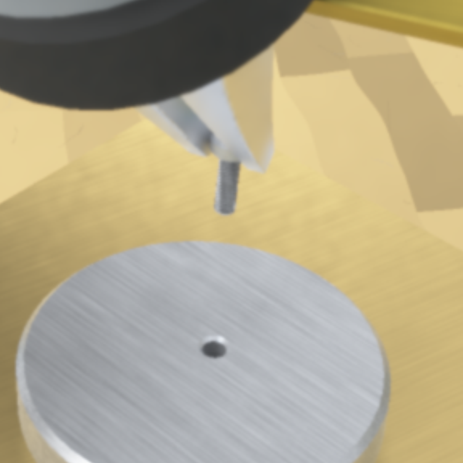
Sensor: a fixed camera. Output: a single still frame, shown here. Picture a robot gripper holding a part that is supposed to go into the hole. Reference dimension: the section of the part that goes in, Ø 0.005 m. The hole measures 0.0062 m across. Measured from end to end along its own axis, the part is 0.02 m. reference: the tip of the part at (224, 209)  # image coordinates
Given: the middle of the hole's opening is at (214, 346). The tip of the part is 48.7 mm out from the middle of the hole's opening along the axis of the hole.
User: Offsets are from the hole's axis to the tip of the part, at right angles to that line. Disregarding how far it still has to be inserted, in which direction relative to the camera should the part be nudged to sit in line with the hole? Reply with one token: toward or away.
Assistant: away
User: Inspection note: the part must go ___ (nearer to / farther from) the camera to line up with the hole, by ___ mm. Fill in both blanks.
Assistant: Farther from, 5.4 mm
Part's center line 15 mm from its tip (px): (230, 156)
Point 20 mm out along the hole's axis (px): (217, 287)
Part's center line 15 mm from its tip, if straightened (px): (227, 156)
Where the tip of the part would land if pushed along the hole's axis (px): (215, 362)
